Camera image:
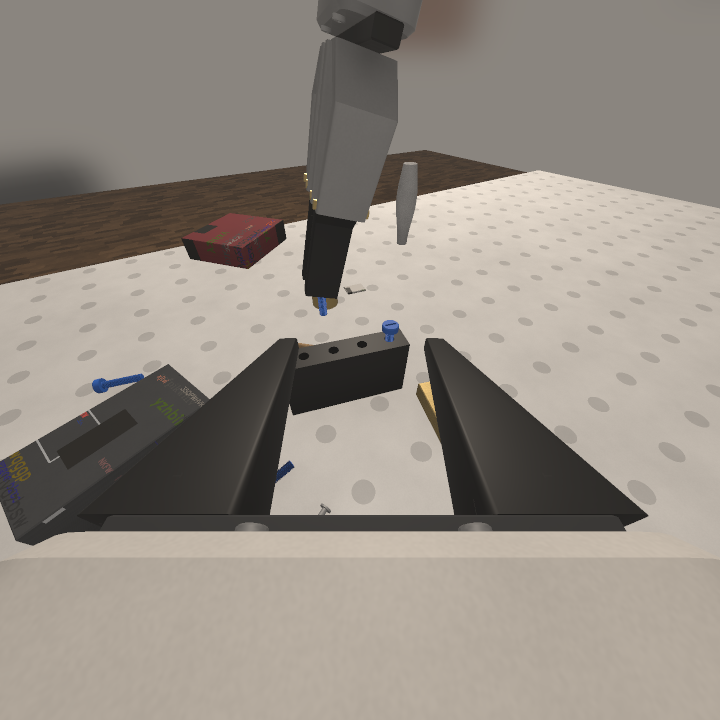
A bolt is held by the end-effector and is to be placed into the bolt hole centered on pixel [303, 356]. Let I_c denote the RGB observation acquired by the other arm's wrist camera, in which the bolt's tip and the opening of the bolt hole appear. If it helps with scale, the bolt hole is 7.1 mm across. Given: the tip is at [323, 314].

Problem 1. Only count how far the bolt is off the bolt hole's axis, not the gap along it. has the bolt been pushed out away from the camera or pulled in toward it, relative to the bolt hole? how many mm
pushed out away from the camera, 41 mm
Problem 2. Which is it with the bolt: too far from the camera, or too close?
Too far from the camera, 41 mm.
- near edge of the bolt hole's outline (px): [304, 360]
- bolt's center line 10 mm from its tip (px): [322, 302]
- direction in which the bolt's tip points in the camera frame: [0.00, 0.70, 0.71]
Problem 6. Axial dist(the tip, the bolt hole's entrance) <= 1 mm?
no
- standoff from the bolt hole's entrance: 3 mm
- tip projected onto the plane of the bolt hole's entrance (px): [323, 316]
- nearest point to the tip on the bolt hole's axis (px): [303, 353]
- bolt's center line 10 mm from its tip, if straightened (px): [322, 302]
